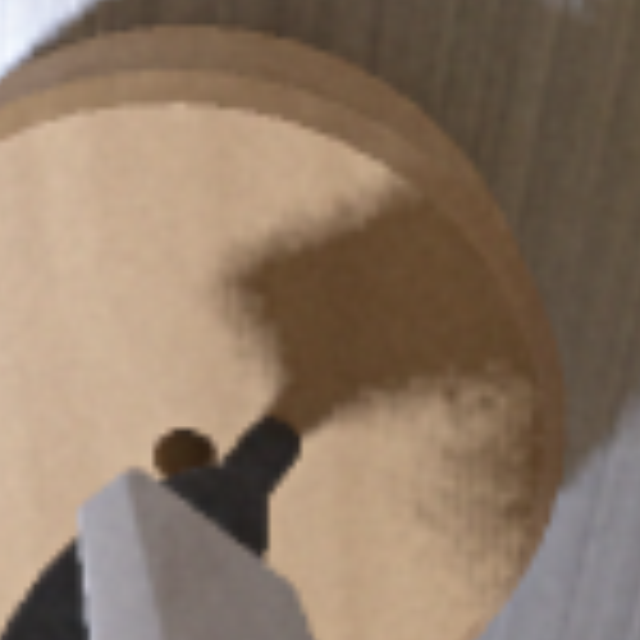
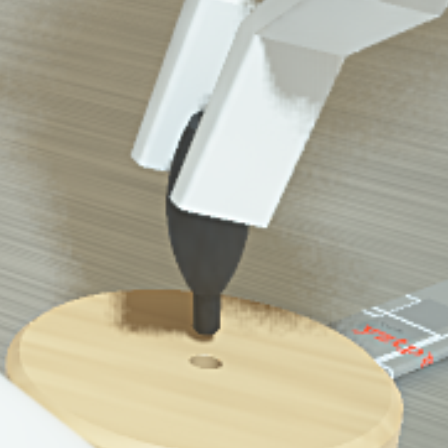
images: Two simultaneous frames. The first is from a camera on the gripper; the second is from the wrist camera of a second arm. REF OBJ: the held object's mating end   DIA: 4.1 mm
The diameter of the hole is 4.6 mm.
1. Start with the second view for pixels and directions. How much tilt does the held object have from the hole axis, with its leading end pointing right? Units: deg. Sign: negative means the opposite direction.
4

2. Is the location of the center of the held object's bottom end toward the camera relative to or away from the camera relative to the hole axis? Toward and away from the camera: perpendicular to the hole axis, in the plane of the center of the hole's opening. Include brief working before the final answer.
The second view: leading end at (206, 326), hole at (205, 361)
The first view: leading end at (274, 441), hole at (185, 457)
Let g be the gap along the axis, d the offset away from the second view's camera, and s the offset to the right in the second view
s ≈ -0.6 mm
In the second view it looks 5.3 mm out along the axis: 0.9 g + 0.45 d = 5.3
In the first view it looks 6.0 mm across the axis (right is positive): 0.9 d + 0.43 s = 6.0
Solving: g = 2.4 mm, d = 7.0 mm
Final answer: Away

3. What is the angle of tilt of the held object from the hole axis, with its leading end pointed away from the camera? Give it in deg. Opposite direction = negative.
19

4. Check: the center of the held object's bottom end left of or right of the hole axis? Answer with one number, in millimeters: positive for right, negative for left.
-0.6
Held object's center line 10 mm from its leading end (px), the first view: (221, 508)
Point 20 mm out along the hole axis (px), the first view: (167, 605)
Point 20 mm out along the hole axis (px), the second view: (222, 238)
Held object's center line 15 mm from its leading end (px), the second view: (207, 253)
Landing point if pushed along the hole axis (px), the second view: (204, 341)
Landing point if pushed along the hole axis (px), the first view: (274, 426)
